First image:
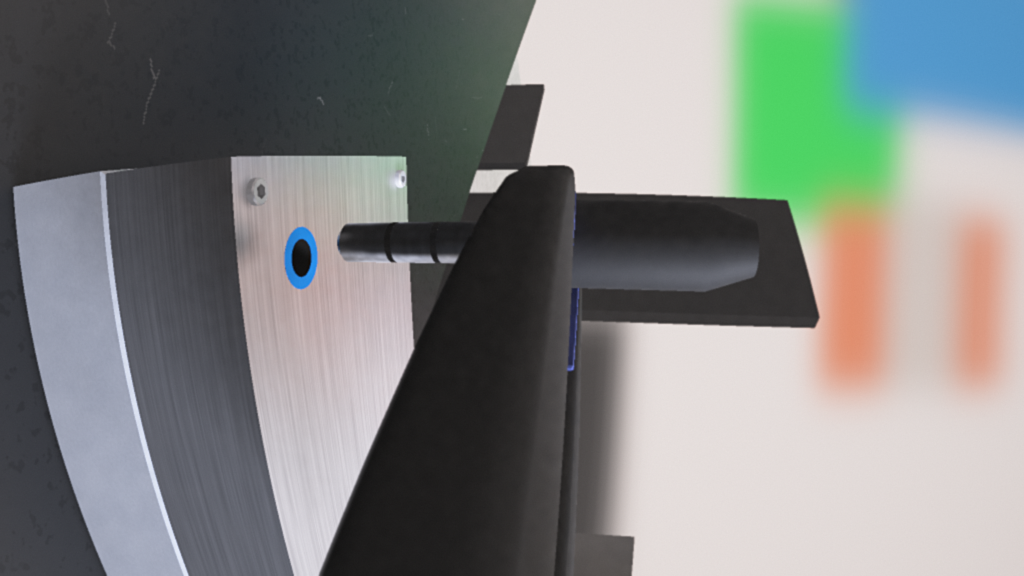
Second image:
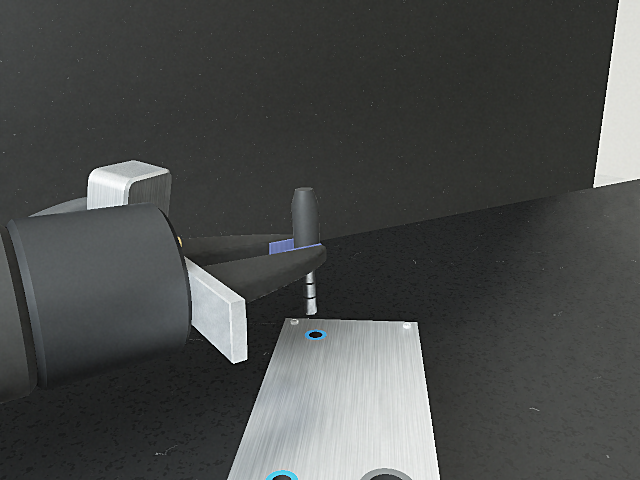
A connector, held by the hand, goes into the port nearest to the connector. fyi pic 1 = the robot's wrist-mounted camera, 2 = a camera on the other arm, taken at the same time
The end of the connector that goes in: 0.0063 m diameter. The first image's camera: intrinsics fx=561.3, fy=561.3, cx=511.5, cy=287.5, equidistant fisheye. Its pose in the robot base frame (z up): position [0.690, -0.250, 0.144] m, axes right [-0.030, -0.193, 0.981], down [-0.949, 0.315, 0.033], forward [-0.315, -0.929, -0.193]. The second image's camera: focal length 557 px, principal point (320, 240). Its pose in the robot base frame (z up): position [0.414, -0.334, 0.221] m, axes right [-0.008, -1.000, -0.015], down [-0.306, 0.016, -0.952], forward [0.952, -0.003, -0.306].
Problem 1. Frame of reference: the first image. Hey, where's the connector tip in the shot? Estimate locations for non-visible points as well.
(343, 242)
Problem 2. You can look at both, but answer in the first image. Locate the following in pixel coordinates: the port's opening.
(301, 258)
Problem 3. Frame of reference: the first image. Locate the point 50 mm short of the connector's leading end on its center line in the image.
(660, 245)
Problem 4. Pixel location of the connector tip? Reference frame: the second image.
(310, 313)
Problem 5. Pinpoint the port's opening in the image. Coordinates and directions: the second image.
(315, 334)
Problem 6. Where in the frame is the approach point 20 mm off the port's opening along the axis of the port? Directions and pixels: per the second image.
(314, 298)
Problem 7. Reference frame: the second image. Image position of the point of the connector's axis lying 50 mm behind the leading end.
(305, 217)
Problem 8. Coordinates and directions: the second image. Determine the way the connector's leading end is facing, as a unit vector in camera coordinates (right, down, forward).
[0.04, 0.96, 0.29]
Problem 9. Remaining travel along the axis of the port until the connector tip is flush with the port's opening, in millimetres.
10.3 mm
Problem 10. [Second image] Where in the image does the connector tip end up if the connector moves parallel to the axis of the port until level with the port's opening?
(311, 331)
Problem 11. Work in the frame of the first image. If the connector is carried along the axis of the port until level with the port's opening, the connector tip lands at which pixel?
(292, 242)
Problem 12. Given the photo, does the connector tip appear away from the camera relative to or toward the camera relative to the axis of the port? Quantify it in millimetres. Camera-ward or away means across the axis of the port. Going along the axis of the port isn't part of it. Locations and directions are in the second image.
Away, 3.4 mm
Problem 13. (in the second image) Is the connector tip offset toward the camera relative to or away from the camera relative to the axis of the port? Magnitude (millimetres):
Away, 3.4 mm
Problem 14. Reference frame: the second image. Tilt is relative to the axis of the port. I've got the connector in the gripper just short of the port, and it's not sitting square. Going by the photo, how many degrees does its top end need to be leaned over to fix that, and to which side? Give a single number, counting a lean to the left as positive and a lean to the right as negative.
-2°
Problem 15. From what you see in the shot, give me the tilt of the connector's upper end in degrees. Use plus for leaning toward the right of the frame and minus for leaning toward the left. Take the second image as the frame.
-2°
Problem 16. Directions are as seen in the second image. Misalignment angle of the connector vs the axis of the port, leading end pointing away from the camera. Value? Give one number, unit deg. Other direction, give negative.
-1
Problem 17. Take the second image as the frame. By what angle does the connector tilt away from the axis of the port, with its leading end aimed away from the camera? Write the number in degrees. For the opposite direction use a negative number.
-1
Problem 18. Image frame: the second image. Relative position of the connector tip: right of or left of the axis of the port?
Left
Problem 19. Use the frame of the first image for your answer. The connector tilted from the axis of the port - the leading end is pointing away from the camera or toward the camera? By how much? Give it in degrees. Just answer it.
Away, 2°
